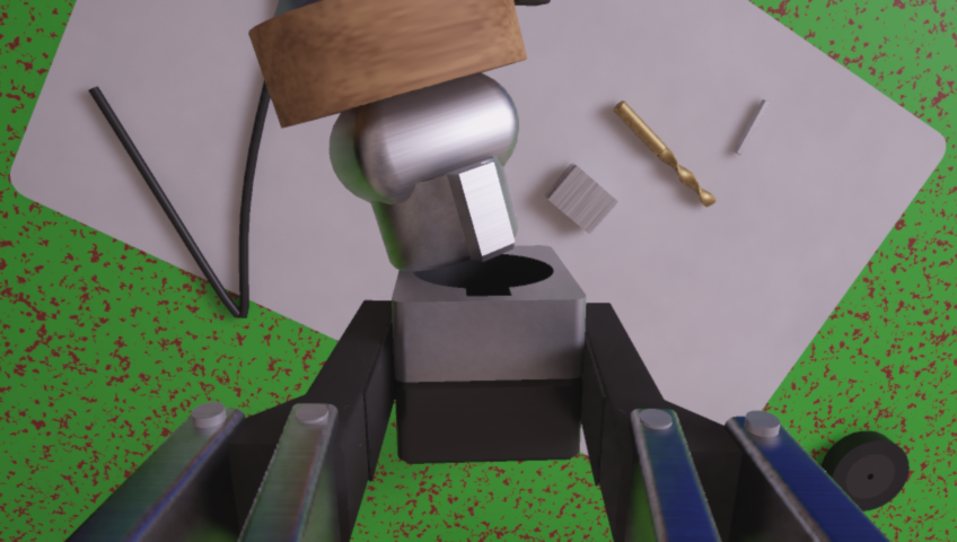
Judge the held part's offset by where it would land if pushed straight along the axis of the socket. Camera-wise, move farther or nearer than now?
Nearer
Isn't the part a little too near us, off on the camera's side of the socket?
No
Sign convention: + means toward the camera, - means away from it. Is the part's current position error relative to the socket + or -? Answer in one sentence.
The error is -.
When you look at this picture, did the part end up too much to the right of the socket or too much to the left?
left
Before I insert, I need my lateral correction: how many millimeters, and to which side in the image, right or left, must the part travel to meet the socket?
6.0 mm, right
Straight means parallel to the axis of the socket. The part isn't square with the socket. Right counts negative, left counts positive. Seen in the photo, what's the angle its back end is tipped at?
15°
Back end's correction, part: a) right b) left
a
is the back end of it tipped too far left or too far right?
left
